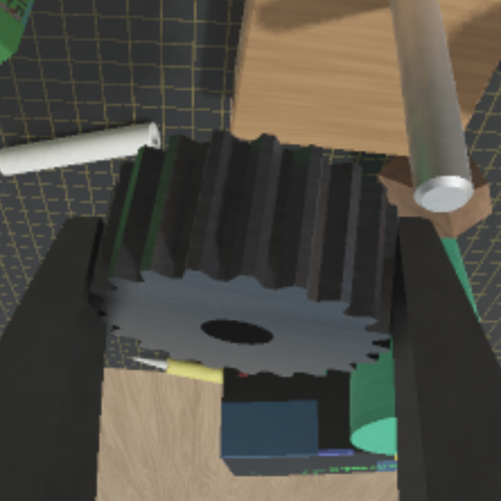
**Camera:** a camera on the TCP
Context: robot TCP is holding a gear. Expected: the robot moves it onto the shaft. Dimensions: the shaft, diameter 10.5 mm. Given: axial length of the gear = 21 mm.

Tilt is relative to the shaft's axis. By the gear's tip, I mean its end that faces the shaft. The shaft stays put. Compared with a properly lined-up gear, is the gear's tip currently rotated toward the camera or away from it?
The tip is rotated 5° toward the camera.
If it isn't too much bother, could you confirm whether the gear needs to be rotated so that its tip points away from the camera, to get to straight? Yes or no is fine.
Yes
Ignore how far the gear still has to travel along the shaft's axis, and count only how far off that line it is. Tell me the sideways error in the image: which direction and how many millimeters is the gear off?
Left, 31.4 mm
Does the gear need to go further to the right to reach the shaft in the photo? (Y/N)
Y
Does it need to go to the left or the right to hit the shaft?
right
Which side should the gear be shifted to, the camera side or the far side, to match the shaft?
The far side, 9.3 mm.
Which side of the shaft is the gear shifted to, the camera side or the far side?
The camera side, 9.3 mm.
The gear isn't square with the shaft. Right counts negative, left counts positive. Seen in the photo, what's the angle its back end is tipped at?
7°
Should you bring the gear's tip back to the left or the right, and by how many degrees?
The left, 7°
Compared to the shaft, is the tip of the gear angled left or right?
Right.
